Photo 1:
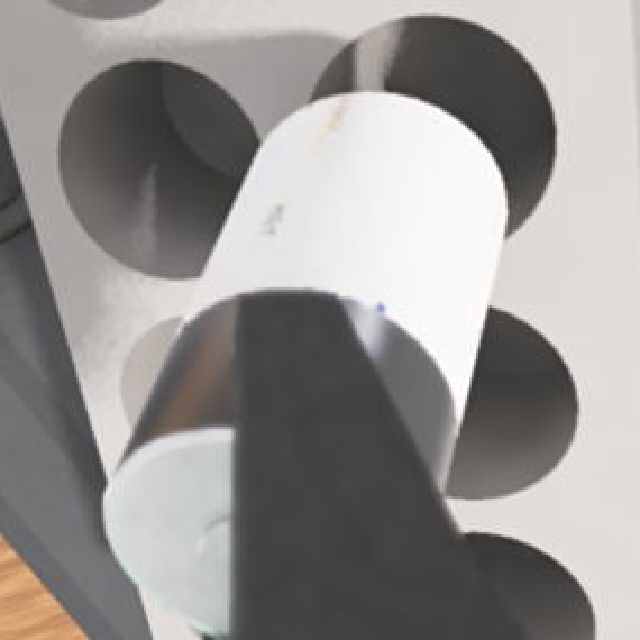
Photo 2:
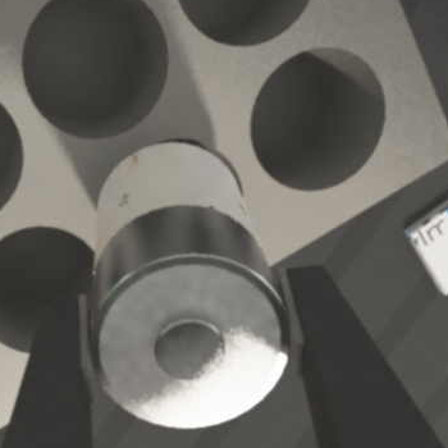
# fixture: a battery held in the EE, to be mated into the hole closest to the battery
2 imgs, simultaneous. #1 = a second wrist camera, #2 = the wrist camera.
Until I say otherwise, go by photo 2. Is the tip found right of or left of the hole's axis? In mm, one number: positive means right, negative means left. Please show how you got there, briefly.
Tip at (169, 213), hole at (176, 208)
Gap along the axis ≈ 12.8 mm
Pushed straight in, it lands at (157, 201)
Its miss has a component of 19.3 px left
Scale that way ≈ 4.02 px/mm
Offset = 19.3 / 4.02 = 4.8 mm
Answer: -4.8
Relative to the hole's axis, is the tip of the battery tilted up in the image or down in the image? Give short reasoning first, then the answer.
Tip at (169, 213)
50 mm back along its center line: (184, 315)
If it were straight, that would be at (232, 277)
The difference has a component of 39.4 px down in the image
At about 5.46 px/mm, that's 39.4 / 5.46 = 7.2 mm
Its back end leans asin(7.2 / 50) = 8° that way, so its tip points up in the image
Answer: up
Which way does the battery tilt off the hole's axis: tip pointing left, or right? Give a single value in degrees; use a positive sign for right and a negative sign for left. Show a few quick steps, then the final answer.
Tip at (169, 213)
50 mm back along its center line: (184, 315)
If it were straight, that would be at (232, 277)
The difference has a component of 43.5 px left
At about 5.6 px/mm, that's 43.5 / 5.6 = 7.8 mm
Its back end leans asin(7.8 / 50) = 9° that way, so its tip points right
Answer: 9
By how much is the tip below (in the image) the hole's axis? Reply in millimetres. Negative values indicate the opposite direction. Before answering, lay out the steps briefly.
Tip at (169, 213), hole at (176, 208)
Gap along the axis ≈ 12.8 mm
Pushed straight in, it lands at (157, 201)
Its miss has a component of 7.2 px up in the image
Scale that way ≈ 4.06 px/mm
Offset = 7.2 / 4.06 = 1.8 mm
Answer: -1.8
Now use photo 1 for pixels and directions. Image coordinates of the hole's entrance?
(425, 145)
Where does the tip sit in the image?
(373, 208)
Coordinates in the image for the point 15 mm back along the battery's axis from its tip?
(349, 278)
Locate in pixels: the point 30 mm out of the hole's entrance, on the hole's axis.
(362, 235)
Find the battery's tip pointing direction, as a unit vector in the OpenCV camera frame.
[0.32, -0.72, 0.61]
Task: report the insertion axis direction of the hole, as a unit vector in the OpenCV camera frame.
[0.42, -0.56, 0.71]
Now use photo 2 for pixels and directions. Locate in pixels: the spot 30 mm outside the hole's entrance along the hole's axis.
(208, 239)
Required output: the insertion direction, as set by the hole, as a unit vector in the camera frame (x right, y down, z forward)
[-0.11, -0.37, 0.92]
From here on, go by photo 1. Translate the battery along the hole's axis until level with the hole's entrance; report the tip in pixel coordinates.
(399, 171)
